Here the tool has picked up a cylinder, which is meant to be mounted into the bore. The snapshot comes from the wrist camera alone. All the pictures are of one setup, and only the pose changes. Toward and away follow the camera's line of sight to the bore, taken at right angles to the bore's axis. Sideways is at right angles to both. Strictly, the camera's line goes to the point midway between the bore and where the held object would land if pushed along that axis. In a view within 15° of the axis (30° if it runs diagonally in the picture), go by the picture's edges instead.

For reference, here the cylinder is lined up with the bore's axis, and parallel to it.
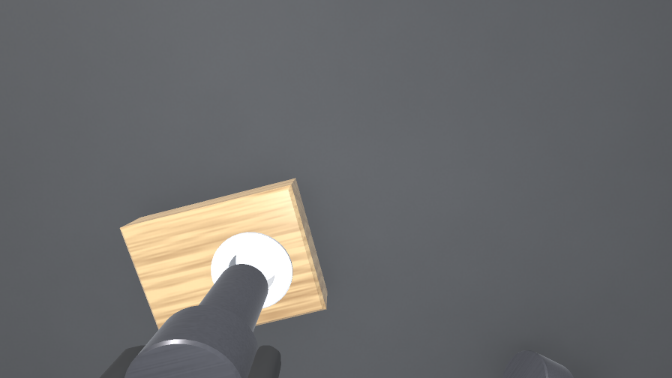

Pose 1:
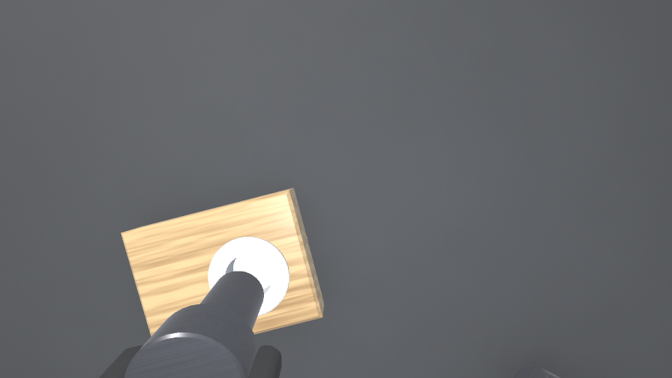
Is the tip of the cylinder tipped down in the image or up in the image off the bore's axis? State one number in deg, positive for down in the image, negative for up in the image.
-3
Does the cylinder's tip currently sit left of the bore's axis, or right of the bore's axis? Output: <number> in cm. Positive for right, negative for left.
0.0
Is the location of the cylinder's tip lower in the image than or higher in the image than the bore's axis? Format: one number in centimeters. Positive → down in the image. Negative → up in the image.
0.2
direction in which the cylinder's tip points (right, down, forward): [-0.04, -0.12, 0.99]

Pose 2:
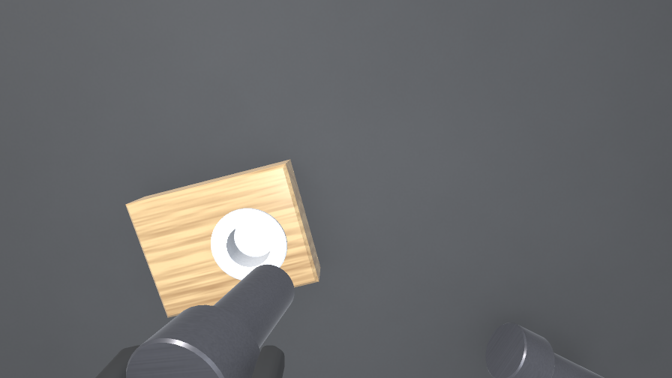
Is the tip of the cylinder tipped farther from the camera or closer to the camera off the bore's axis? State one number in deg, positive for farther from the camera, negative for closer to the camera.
-7
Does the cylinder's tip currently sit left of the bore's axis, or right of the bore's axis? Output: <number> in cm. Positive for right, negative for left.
1.2
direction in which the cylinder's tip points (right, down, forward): [0.23, -0.19, 0.96]

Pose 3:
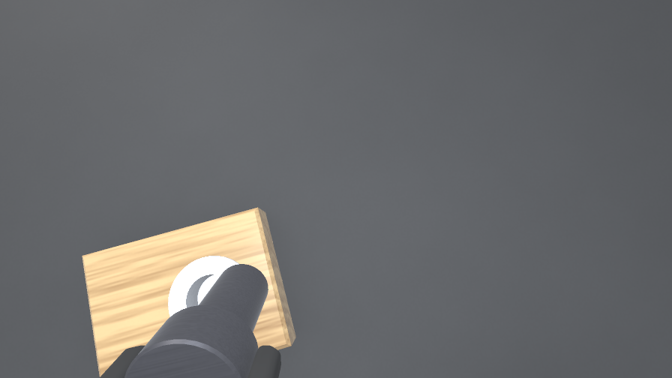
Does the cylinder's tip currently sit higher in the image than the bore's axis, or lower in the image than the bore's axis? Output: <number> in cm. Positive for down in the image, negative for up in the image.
-0.1
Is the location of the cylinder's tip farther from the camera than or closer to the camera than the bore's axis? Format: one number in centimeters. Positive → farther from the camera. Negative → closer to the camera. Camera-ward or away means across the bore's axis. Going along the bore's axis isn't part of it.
-1.1
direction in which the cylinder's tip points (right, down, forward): [0.00, -0.19, 0.98]

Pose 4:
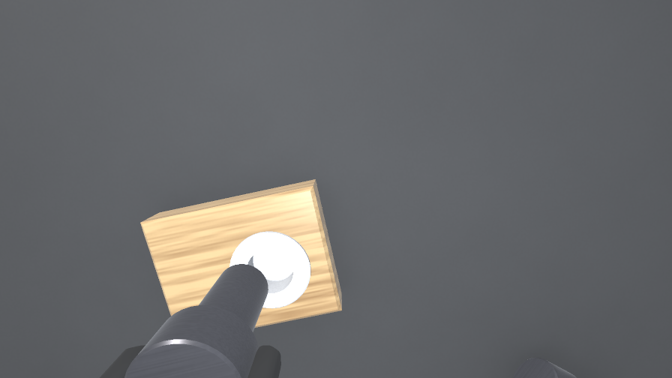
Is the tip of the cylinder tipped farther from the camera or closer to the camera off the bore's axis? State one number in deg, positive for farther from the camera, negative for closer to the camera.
0
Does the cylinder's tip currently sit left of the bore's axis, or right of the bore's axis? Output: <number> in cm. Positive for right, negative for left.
-0.5
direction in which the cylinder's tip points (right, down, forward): [0.00, -0.19, 0.98]

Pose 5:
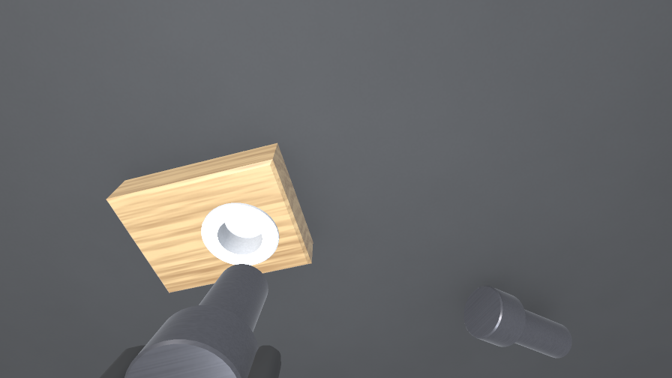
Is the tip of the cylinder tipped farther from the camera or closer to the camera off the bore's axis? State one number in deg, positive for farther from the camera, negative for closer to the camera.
18
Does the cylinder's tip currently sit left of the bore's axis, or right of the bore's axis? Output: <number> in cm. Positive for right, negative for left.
0.5
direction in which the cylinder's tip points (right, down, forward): [0.00, -0.19, 0.98]

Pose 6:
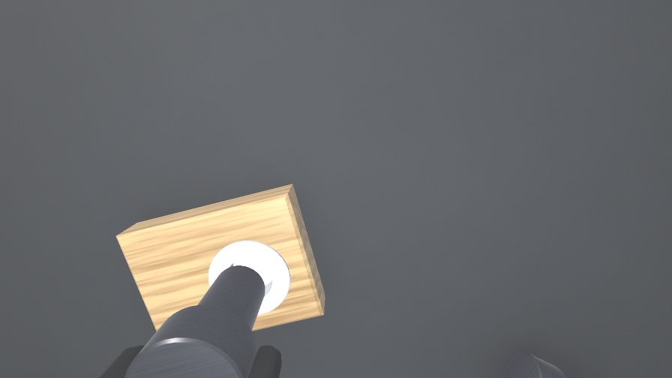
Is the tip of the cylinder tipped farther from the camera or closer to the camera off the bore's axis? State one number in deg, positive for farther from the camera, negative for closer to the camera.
4
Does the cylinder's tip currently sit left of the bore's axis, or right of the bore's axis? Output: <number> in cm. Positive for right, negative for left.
-0.1
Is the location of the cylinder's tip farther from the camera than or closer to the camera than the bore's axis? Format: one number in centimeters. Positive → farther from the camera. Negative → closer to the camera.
-0.2
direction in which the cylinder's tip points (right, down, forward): [-0.03, -0.17, 0.98]

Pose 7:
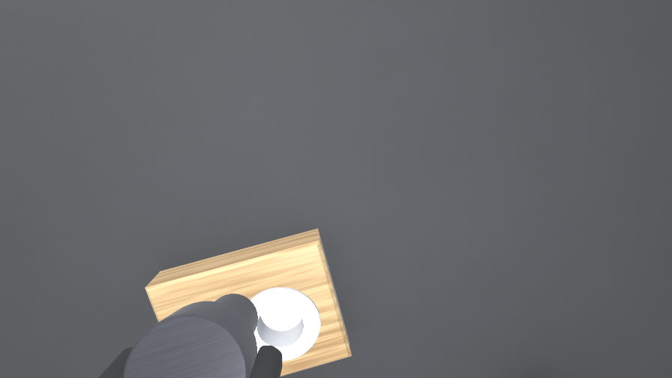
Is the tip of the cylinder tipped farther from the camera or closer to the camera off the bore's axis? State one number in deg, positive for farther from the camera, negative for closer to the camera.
17
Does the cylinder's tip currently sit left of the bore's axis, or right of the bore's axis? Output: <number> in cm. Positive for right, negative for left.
-1.4
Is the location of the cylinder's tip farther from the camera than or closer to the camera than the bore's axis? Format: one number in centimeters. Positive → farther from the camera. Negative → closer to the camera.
-0.5
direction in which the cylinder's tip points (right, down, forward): [-0.09, 0.11, 0.99]
